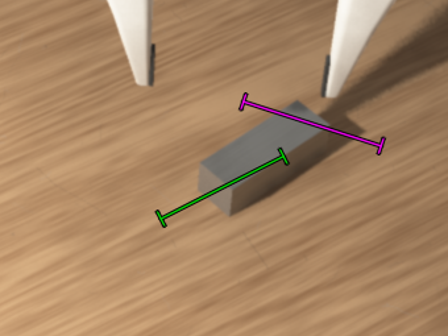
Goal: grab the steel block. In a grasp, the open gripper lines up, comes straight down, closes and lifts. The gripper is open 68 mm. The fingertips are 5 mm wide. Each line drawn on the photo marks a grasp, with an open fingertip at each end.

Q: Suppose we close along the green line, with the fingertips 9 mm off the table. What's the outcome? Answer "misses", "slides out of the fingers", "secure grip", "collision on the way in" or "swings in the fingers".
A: collision on the way in
